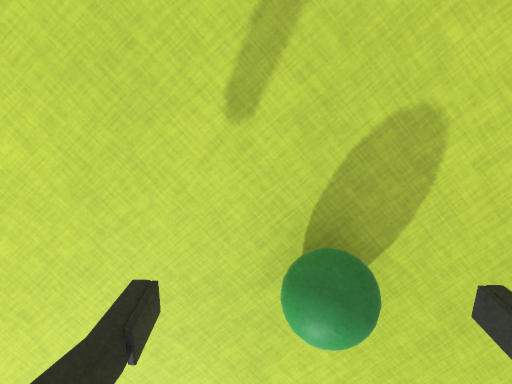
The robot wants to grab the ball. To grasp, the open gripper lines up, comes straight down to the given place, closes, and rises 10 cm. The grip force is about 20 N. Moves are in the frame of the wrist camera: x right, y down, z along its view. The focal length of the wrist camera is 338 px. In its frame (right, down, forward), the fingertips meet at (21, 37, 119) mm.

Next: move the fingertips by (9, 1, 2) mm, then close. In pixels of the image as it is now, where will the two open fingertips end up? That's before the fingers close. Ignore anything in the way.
(186, 296) and (494, 301)

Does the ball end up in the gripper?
No.

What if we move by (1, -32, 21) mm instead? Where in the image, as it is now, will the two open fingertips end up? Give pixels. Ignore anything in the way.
(176, 202) and (443, 205)

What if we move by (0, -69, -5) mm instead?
(155, 95) and (483, 98)
